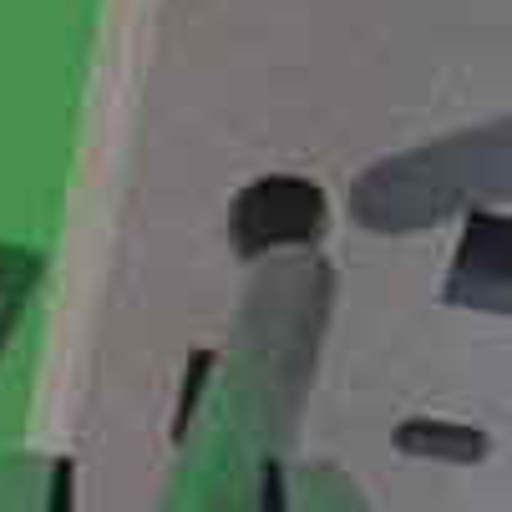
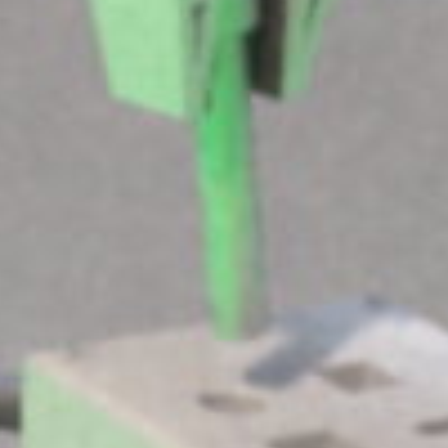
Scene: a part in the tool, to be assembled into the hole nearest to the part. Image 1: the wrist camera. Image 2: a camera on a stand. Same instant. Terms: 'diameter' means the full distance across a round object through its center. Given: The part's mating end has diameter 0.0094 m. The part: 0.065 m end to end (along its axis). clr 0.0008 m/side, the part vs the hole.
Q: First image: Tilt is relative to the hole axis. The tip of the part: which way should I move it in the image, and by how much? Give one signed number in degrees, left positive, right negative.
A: 13°
